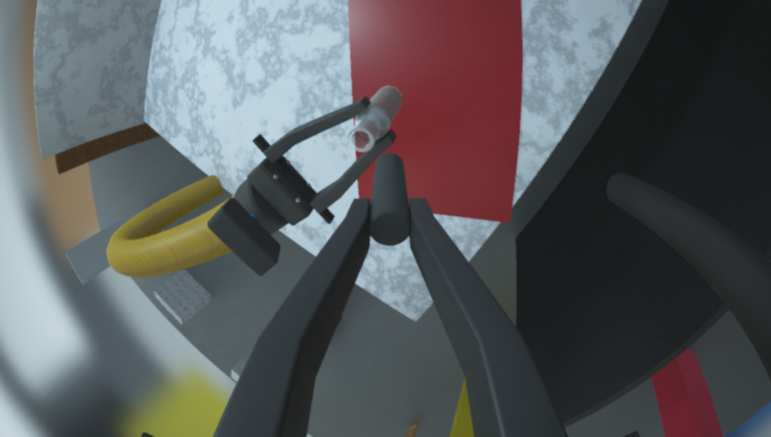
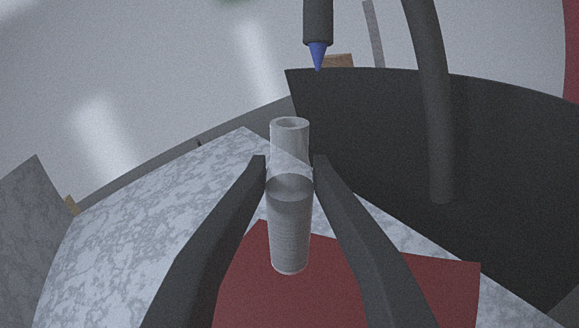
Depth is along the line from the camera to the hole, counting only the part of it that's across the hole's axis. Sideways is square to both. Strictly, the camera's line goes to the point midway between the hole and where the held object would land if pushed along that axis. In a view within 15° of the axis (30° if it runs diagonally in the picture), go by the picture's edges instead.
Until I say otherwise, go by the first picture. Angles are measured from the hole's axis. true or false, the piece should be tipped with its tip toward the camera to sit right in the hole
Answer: true

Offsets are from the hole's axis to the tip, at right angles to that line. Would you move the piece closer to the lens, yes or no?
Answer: No

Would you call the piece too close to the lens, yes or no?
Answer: Yes

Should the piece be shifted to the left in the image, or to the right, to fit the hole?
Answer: It should be shifted to the left.

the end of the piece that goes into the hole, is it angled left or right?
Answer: left

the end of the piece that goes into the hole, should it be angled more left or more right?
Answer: right

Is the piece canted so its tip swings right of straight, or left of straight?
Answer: Left
